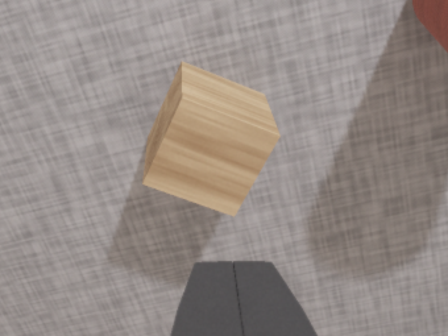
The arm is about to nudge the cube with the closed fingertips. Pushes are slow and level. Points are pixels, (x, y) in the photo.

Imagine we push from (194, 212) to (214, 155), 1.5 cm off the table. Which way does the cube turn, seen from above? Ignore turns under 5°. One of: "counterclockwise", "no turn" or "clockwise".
counterclockwise
